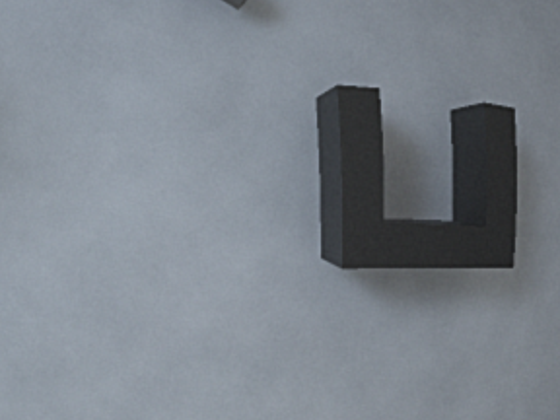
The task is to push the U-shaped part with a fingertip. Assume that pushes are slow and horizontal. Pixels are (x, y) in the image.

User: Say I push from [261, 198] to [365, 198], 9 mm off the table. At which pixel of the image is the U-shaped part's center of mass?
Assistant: [422, 197]

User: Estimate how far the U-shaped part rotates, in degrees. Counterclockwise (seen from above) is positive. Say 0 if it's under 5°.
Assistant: 0
